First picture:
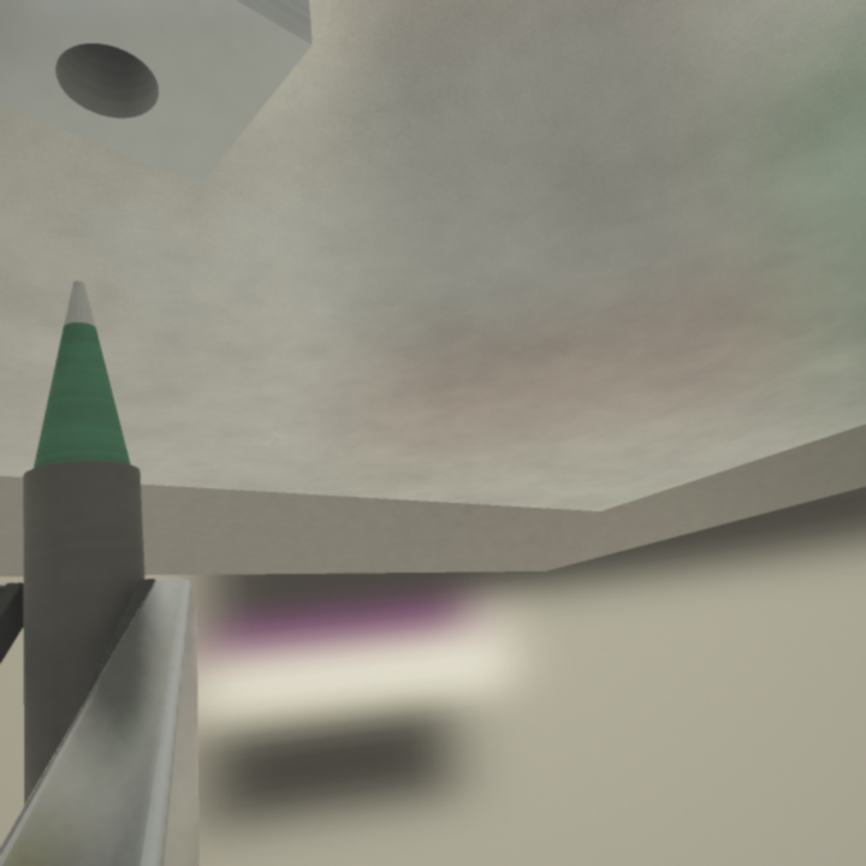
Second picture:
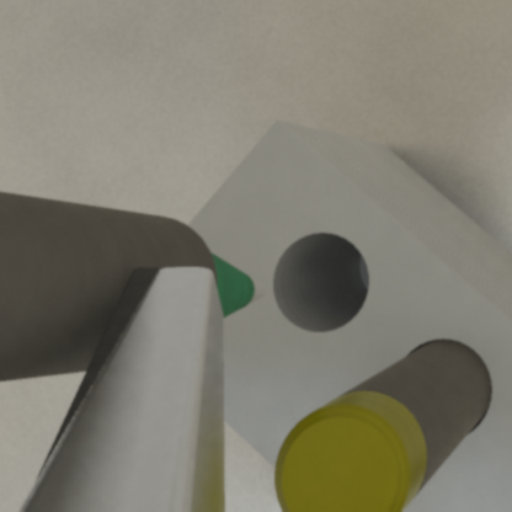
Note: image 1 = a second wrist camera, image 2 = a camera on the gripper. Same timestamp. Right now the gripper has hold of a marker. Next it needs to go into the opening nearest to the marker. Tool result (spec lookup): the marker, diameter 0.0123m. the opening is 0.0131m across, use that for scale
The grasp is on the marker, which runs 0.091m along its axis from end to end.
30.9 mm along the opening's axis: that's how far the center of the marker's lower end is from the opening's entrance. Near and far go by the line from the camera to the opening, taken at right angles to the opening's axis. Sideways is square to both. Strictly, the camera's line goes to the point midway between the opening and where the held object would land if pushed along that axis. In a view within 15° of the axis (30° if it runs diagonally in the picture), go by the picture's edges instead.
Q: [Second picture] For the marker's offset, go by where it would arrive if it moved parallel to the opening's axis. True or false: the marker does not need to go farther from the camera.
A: False
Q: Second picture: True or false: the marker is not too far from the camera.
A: True
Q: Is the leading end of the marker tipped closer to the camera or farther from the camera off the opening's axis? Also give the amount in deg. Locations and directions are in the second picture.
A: closer, 1.3 degrees
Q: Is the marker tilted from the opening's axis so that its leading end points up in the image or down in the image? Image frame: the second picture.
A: down
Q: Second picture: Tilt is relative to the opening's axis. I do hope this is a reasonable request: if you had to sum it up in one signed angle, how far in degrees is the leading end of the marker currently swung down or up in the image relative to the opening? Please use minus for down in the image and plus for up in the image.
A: -4.9°
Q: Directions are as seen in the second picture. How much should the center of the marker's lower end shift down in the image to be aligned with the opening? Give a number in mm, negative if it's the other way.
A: 0
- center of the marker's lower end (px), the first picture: [78, 283]
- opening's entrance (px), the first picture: [108, 83]
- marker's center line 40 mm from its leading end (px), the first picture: [86, 608]
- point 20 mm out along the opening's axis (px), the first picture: [102, 203]
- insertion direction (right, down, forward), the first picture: [-0.11, -0.94, 0.33]
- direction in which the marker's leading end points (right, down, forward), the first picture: [-0.15, -0.96, 0.25]
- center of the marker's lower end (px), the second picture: [260, 291]
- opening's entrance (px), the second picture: [321, 282]
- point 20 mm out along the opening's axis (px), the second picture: [269, 293]
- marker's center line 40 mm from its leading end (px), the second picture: [41, 287]
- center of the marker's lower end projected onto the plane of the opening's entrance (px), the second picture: [342, 273]
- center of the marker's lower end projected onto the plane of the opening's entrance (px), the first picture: [90, 90]
